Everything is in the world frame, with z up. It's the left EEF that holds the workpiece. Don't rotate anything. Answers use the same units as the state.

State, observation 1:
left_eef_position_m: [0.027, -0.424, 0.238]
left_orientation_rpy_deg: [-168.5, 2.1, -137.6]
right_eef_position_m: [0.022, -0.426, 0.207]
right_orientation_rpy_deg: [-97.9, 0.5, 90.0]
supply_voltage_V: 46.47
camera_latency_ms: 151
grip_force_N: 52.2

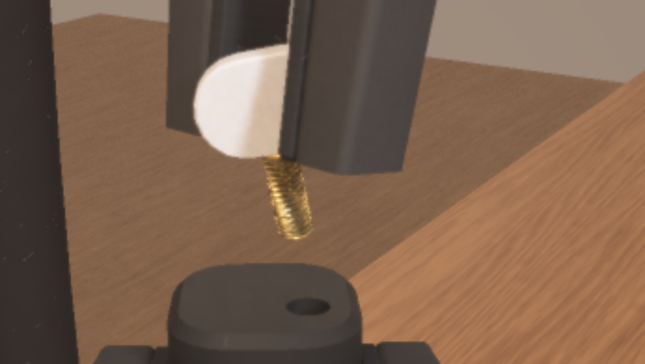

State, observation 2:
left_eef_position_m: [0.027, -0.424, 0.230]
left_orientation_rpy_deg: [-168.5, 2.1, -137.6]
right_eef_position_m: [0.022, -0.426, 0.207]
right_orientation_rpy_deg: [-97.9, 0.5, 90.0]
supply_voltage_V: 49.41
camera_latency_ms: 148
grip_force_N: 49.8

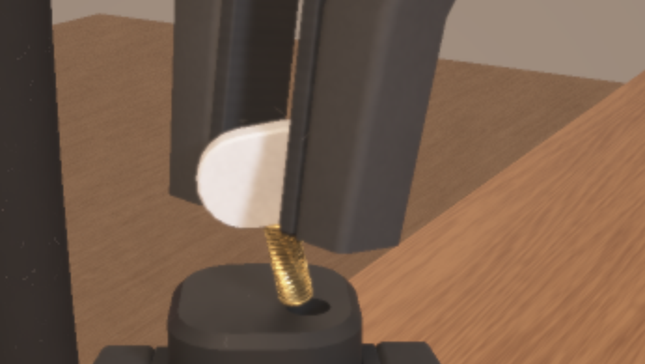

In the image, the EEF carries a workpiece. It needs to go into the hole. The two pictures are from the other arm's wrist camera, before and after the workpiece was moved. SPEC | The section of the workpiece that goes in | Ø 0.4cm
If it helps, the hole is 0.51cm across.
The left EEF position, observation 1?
[0.027, -0.424, 0.238]
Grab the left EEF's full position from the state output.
[0.027, -0.424, 0.230]
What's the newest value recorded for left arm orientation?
[-168.5, 2.1, -137.6]
